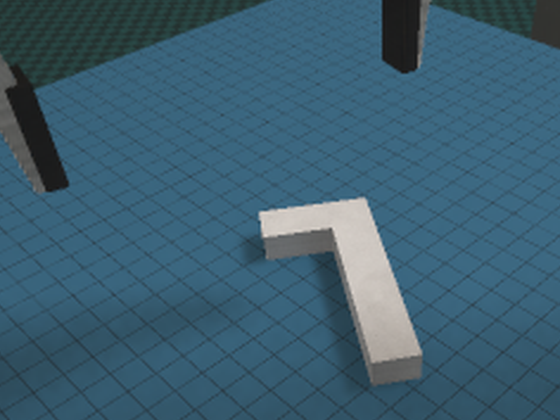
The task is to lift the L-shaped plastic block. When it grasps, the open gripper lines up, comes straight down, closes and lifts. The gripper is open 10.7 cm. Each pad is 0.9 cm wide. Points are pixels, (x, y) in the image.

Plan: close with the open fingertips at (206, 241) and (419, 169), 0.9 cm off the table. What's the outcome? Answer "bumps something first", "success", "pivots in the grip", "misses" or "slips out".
slips out
